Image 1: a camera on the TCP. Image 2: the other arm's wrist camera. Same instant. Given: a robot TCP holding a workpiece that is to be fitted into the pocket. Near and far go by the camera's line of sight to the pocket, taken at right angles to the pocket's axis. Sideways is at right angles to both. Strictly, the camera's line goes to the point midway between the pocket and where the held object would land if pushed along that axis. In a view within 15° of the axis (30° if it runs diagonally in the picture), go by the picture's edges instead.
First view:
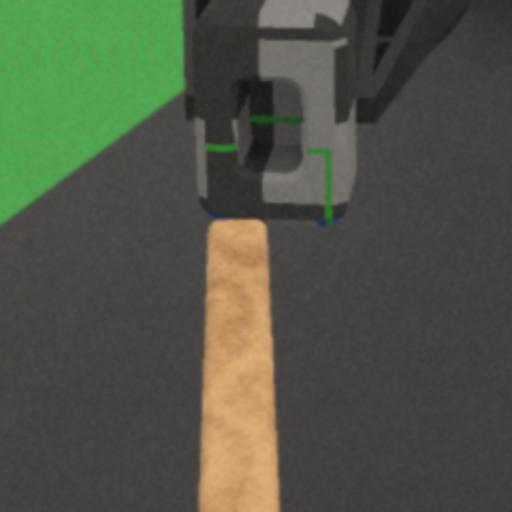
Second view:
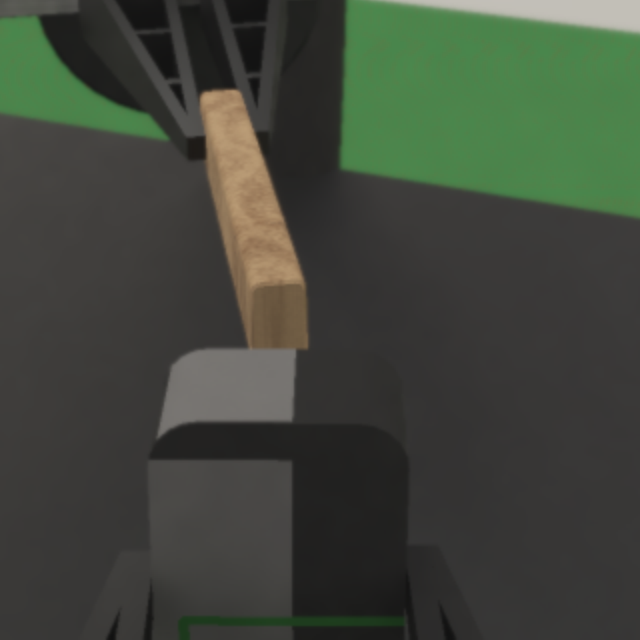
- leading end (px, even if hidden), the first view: (237, 262)
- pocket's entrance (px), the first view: (268, 130)
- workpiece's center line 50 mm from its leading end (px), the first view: (238, 458)
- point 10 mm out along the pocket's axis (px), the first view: (259, 152)
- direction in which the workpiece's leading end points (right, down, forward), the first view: [-0.04, -0.34, 0.94]
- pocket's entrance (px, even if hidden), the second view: (285, 496)
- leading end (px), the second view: (279, 325)
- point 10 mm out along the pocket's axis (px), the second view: (288, 447)
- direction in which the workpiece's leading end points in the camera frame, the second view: [0.18, 0.32, -0.93]
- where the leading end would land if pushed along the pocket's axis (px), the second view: (265, 517)
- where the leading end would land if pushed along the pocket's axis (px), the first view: (282, 145)
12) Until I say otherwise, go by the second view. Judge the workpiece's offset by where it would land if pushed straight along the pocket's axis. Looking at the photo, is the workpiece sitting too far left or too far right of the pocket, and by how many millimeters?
Too far left, 2.2 mm
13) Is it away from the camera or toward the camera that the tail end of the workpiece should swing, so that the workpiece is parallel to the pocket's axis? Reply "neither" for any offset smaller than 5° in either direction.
neither
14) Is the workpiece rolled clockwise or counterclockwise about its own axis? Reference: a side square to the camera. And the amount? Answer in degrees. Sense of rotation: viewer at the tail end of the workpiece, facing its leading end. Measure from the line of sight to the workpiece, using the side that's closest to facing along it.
counterclockwise, 12.3°
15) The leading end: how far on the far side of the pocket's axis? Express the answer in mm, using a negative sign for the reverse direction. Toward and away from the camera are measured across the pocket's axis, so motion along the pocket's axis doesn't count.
3.0
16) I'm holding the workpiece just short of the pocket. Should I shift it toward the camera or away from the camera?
I should shift it toward the camera.
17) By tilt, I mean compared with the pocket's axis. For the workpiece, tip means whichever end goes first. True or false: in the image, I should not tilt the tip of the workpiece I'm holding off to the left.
False
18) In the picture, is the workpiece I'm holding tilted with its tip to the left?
No
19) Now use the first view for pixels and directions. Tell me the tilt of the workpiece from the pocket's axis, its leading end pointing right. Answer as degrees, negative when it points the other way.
-9.5
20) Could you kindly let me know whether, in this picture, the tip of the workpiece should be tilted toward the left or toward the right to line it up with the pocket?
The tip should be tilted toward the right.
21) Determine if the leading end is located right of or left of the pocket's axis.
right
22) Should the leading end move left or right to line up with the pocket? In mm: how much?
left, 3.3 mm
